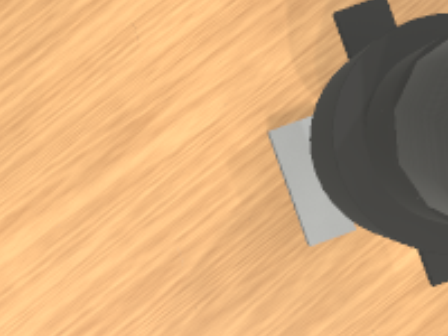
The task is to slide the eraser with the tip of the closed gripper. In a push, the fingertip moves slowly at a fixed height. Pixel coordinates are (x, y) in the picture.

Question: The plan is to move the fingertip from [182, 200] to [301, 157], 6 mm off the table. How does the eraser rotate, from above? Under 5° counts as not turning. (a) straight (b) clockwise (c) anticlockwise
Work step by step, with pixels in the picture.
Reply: In the picture, it goes mostly right.
The center of mass is at [311, 180].
The push's line passes above the center of mass.
Pushing right, above the center of mass, turns it clockwise.
Answer: b
